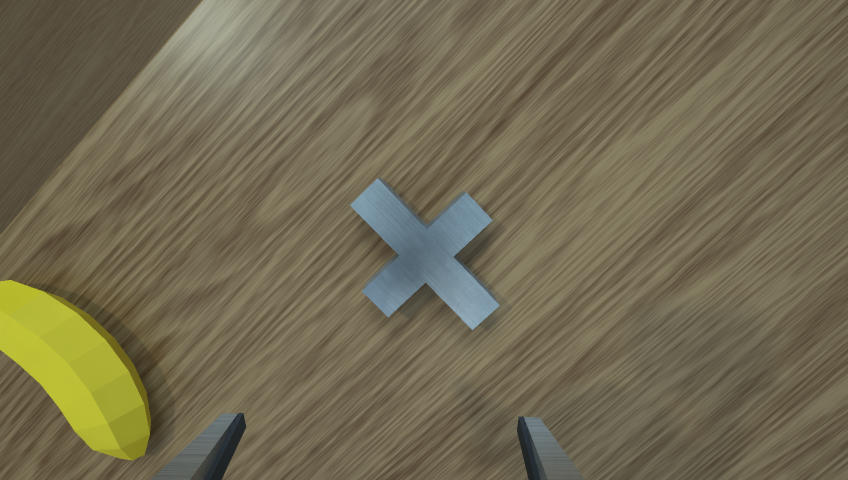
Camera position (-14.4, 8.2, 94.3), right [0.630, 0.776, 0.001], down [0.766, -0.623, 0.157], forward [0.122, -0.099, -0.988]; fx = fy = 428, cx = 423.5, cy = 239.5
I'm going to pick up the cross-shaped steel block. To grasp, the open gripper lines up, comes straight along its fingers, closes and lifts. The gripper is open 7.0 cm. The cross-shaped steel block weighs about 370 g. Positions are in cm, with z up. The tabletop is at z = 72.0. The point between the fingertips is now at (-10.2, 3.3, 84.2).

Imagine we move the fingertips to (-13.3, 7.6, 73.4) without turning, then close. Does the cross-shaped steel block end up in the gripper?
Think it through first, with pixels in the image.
Open fingertips: (357, 196) and (500, 198)
Their height above the table: 1.4 cm
Way in: a finger hits the cross-shaped steel block at (353, 204).
Answer: No.
